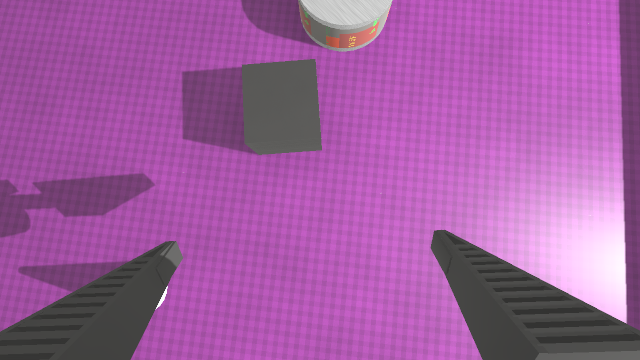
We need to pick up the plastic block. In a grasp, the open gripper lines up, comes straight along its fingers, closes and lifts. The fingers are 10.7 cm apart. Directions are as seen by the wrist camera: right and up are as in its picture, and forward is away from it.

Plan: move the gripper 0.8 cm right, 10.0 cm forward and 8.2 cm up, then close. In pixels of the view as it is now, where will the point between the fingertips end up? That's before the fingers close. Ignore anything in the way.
(322, 112)

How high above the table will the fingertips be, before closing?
2.9 cm

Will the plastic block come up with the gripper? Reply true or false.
false

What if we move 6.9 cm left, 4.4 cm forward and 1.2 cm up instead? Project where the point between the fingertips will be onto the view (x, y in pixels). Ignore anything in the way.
(194, 205)

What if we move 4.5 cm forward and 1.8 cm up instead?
(309, 194)

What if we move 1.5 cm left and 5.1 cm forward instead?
(286, 223)

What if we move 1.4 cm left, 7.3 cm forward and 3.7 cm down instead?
(291, 270)
